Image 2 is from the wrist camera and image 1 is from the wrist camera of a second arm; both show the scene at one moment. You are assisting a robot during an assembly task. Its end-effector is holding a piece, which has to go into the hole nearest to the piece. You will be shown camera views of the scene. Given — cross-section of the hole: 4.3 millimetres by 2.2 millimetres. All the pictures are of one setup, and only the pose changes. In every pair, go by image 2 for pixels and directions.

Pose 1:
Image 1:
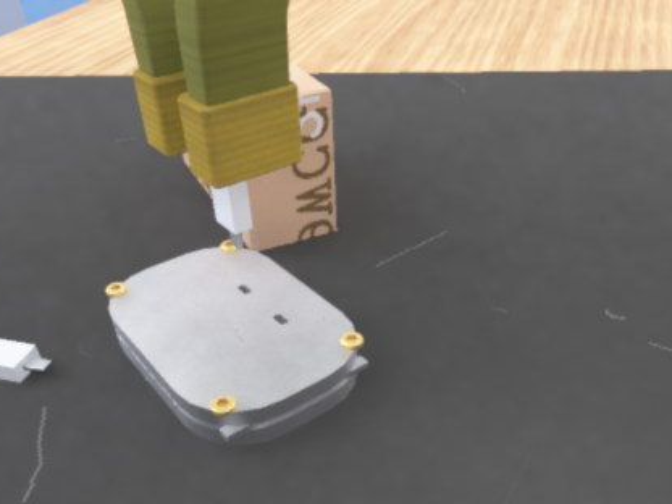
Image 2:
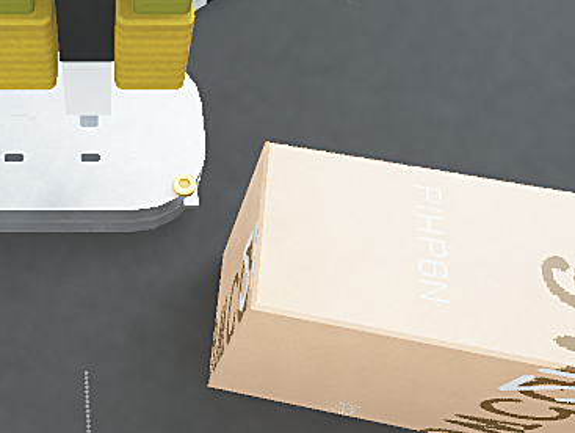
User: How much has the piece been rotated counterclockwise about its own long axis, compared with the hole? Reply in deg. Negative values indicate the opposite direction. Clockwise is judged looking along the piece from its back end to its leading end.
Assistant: 0.0

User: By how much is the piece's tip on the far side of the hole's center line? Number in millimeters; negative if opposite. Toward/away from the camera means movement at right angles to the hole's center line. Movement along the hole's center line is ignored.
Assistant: 0.0

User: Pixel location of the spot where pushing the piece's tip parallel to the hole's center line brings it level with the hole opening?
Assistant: (90, 157)

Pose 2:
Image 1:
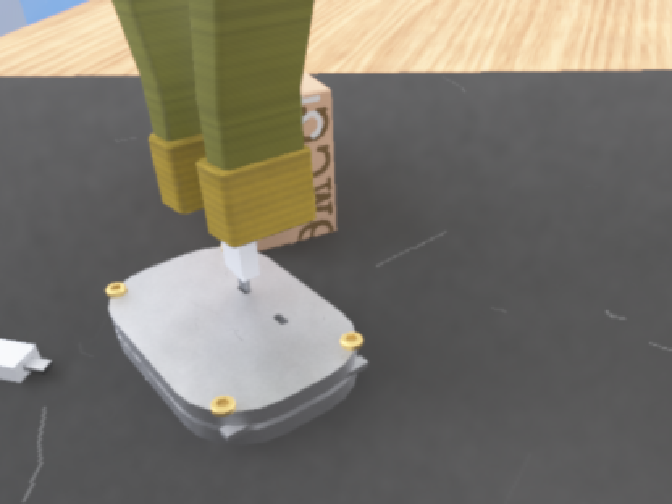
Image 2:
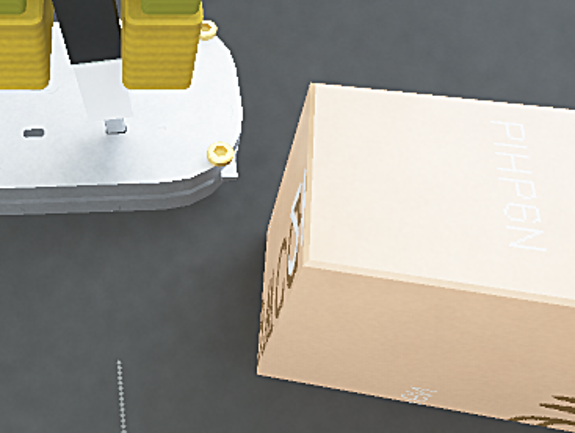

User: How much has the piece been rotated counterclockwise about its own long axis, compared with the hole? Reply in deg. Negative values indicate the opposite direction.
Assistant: 0.0

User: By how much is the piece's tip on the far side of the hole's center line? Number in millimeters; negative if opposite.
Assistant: -0.2

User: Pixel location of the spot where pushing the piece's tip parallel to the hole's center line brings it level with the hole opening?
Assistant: (116, 130)

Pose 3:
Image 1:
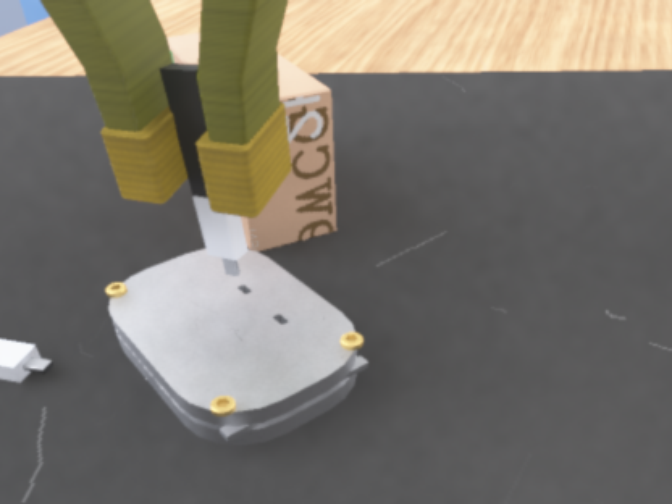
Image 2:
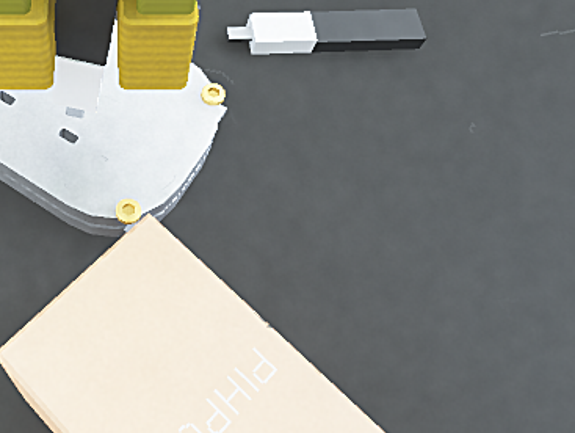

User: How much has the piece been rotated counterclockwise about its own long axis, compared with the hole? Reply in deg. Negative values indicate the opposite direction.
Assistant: 23.2

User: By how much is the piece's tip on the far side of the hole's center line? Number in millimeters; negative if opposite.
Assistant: 1.9

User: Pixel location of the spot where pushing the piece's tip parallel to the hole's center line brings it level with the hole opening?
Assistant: (75, 127)

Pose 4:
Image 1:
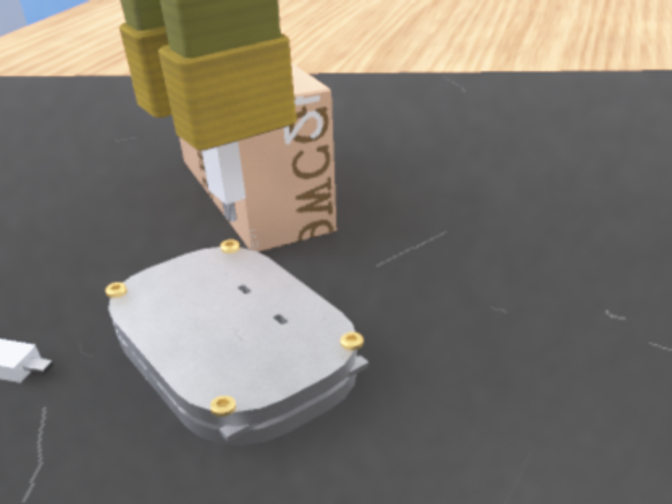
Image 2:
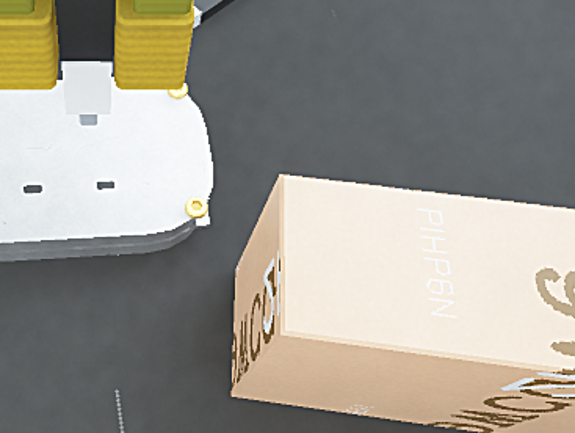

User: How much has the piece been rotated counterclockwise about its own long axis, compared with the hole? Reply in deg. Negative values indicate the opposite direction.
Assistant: -3.8

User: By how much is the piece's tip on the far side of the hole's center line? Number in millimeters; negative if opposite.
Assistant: 2.1

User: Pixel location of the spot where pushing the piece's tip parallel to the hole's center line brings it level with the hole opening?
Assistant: (90, 177)
